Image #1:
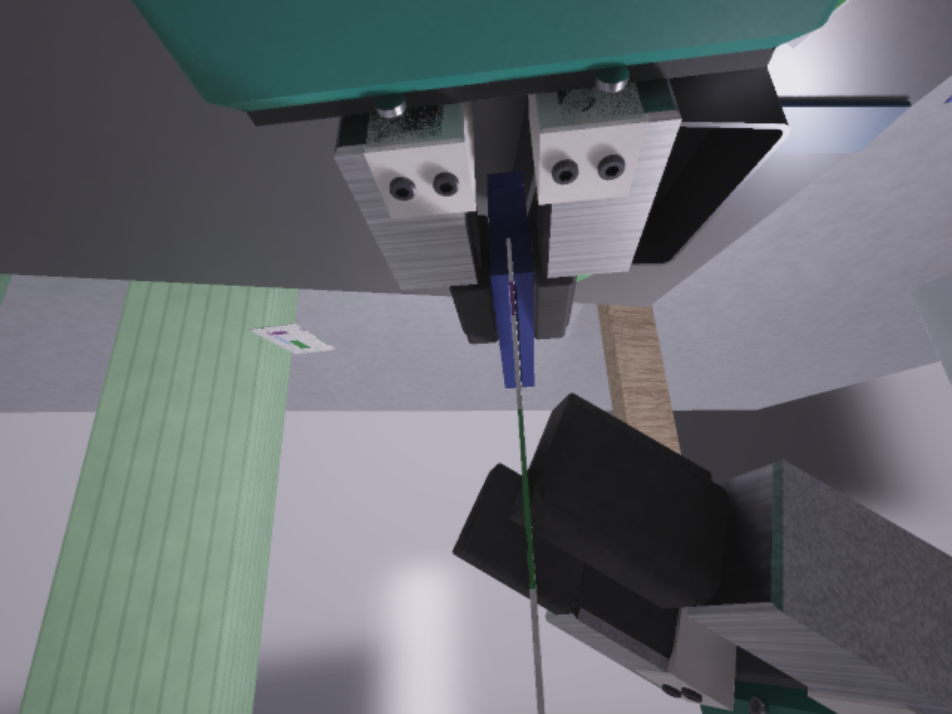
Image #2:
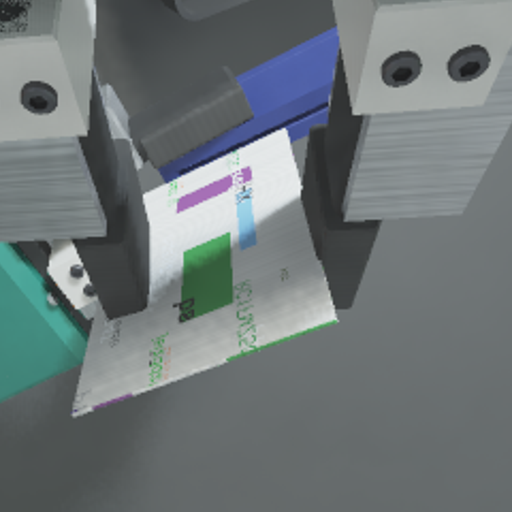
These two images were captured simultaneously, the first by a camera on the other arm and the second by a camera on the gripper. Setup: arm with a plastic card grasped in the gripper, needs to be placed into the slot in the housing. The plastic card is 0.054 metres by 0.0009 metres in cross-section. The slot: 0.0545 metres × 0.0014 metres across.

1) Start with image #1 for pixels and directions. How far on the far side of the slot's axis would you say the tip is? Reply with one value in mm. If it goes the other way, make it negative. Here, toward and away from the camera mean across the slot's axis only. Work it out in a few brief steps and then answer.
Image #1: tip at (514, 309), slot at (516, 341)
Image #2: tip at (199, 169), slot at (263, 135)
Let g be the gap along the axis, d the offset away from image #1's camera, and s the offset to the right in image #1
s ≈ -0.1 mm
In image #1 it looks -9.0 mm out along the axis: 0.83 g + 0.55 d = -9.0
In image #2 it looks -19.9 mm across the axis (right is positive): 0.97 d - 0.22 s = -19.9
Solving: g = 2.8 mm, d = -20.5 mm
=> -20.5
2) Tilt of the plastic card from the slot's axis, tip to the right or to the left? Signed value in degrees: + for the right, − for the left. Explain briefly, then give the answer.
Tip at (514, 309)
50 mm back along its center line: (526, 490)
If it were straight, that would be at (526, 490)
The difference has a component of 0.0 px to the right
At about 4.6 px/mm, that's 0.0 / 4.6 = 0.0 mm
Its rear end leans asin(0.0 / 50) = 0° that way
=> 0
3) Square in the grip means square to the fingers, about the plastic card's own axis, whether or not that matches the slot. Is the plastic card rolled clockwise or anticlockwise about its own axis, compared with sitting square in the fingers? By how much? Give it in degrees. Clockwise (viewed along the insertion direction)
23 degrees anticlockwise
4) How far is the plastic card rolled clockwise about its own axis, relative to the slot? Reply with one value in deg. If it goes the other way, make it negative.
0
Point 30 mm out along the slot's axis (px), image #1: (522, 428)
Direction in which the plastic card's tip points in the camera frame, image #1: [-0.01, -0.84, 0.54]
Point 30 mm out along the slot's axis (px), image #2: (272, 182)
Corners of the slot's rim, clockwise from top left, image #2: (180, 171), (352, 91), (353, 95), (183, 175)
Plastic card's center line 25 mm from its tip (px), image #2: (198, 210)
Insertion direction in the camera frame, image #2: [0.04, -0.61, 0.80]
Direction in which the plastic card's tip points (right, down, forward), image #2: [0.04, -0.61, 0.80]
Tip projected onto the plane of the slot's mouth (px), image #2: (199, 165)
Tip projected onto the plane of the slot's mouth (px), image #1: (513, 302)
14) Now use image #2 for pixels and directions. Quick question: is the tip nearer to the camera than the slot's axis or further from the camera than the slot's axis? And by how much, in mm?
7.3 mm further
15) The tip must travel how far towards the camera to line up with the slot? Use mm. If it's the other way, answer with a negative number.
+7.3
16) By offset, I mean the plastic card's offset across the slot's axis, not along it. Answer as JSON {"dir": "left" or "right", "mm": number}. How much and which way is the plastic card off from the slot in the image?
{"dir": "left", "mm": 19.1}
